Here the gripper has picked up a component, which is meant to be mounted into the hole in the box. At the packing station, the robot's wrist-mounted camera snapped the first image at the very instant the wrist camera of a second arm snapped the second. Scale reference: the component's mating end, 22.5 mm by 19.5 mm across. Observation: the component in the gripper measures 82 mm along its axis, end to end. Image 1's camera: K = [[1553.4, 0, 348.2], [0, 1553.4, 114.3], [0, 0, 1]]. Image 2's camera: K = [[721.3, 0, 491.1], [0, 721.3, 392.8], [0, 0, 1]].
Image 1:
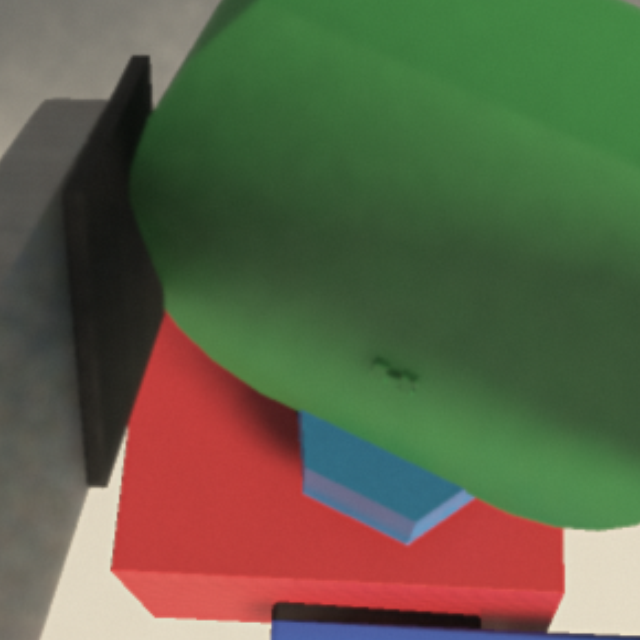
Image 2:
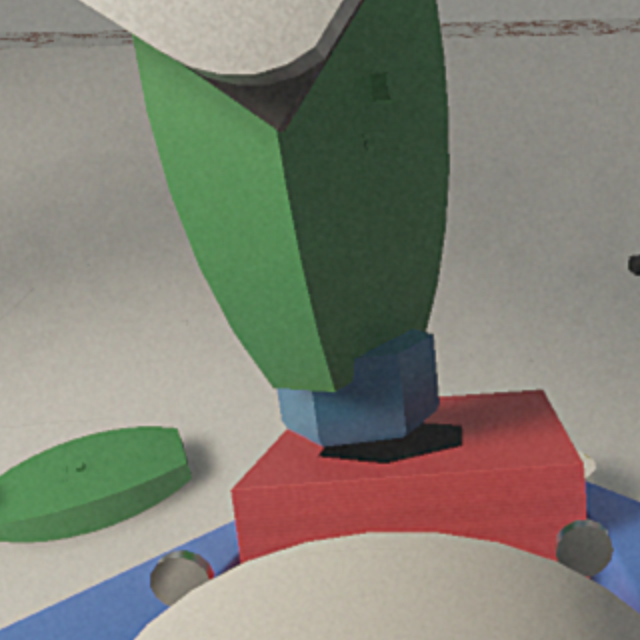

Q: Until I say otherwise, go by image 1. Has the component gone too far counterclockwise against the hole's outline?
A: No
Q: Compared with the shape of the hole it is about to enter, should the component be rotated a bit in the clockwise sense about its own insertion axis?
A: No
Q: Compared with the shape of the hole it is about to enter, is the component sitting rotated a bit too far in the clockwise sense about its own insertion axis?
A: Yes
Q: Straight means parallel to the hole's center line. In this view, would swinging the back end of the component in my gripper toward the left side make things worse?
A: No
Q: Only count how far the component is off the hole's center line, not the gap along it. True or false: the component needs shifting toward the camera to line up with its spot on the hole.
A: False
